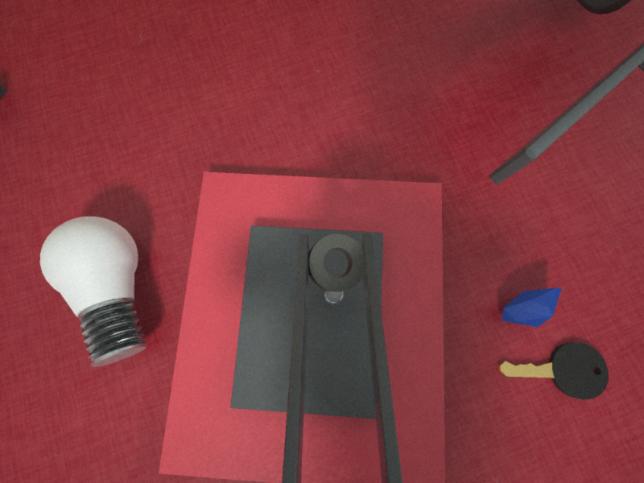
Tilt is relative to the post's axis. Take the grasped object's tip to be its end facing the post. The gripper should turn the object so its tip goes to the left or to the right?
So the tip goes to the right.

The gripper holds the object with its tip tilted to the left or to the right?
The tip is tilted to the left.

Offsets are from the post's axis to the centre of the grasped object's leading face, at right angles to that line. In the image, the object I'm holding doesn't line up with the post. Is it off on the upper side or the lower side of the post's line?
upper

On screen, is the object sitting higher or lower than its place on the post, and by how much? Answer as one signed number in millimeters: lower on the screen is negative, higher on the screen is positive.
+7.0 mm

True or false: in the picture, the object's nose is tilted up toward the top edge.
True
